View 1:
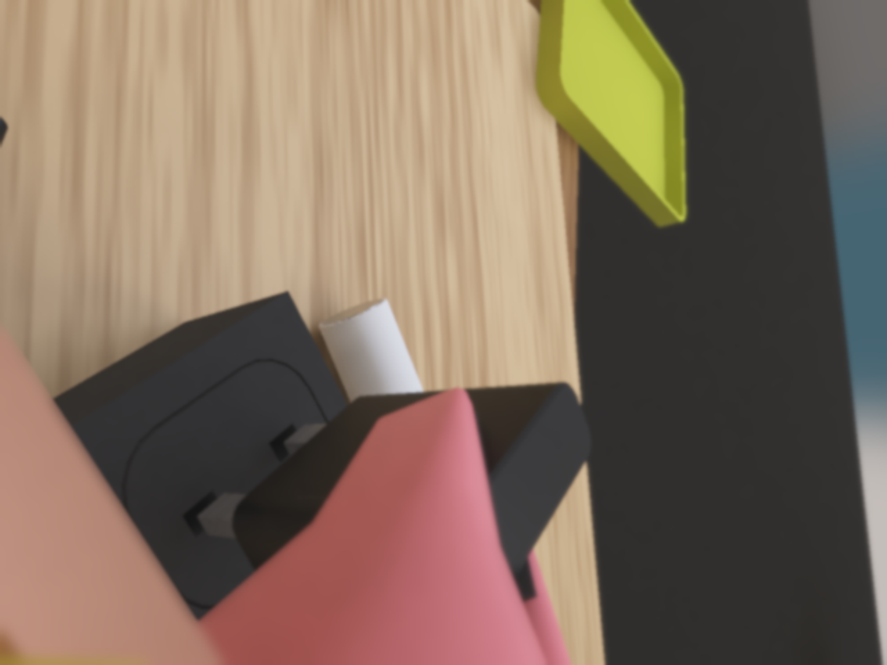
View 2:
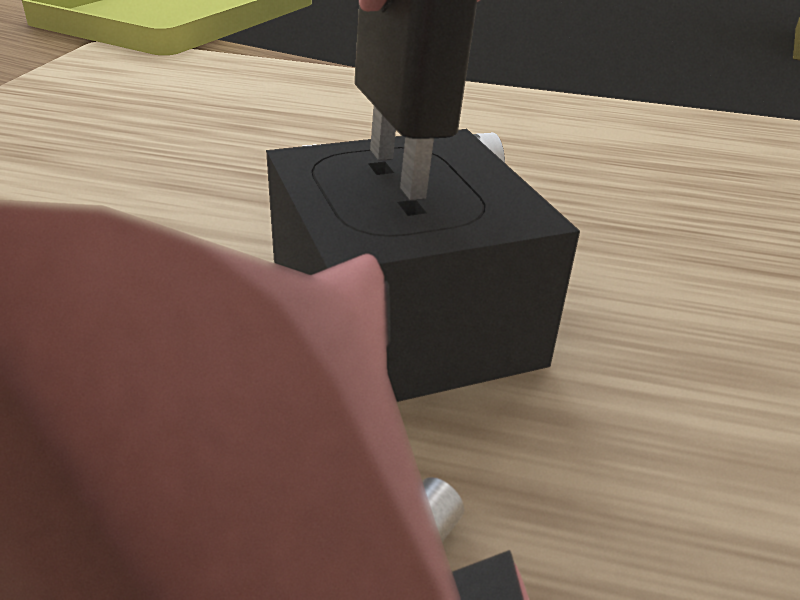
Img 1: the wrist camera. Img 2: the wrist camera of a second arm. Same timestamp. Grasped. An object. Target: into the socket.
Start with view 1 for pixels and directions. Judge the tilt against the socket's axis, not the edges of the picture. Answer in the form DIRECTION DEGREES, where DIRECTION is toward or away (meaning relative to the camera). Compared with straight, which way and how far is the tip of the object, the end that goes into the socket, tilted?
toward 2
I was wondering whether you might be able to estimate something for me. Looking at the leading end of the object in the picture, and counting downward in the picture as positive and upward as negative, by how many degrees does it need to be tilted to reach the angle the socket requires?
+3°
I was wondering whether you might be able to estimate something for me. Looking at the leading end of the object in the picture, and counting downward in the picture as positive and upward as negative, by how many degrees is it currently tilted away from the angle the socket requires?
-3°
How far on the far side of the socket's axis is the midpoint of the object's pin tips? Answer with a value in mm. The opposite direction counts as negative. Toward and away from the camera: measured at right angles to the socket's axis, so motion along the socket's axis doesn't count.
0.0
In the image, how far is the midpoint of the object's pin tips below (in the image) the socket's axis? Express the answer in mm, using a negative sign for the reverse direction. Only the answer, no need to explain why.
0.0
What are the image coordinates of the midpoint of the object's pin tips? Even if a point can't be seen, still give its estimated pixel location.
(258, 475)
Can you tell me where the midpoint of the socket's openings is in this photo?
(247, 475)
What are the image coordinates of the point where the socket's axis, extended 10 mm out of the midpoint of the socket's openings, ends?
(280, 474)
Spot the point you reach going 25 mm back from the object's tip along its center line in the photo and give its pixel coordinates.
(352, 478)
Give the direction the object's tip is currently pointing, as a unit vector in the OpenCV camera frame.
[-0.78, 0.10, 0.61]
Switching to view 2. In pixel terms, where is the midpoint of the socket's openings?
(395, 186)
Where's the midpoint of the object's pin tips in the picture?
(396, 174)
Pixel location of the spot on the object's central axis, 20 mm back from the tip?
(404, 93)
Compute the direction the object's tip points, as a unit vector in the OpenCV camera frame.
[-0.09, 0.82, 0.57]
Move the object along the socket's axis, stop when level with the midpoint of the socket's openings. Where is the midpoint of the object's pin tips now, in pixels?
(395, 187)
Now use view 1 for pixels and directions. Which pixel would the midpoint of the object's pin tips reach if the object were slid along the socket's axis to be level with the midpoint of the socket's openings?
(247, 476)
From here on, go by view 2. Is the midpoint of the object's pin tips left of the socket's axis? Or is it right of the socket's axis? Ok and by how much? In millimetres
0.0 mm
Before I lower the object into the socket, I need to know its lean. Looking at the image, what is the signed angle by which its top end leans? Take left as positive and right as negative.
-3°
